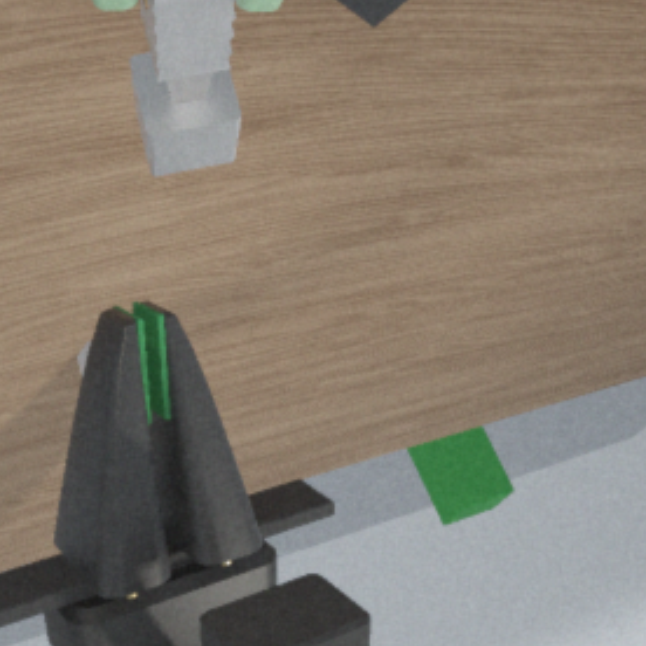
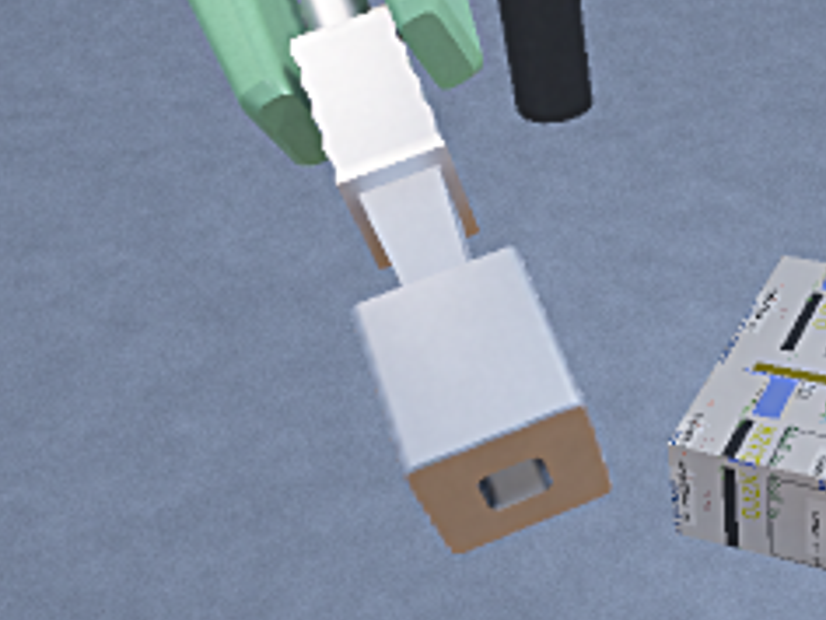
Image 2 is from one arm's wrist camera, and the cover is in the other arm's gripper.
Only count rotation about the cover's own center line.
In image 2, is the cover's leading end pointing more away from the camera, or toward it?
Toward
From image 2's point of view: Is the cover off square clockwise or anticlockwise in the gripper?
Clockwise
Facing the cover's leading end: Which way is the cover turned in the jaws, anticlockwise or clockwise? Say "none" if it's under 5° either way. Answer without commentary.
Clockwise
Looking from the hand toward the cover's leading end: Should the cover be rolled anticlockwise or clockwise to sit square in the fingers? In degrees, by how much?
13° clockwise
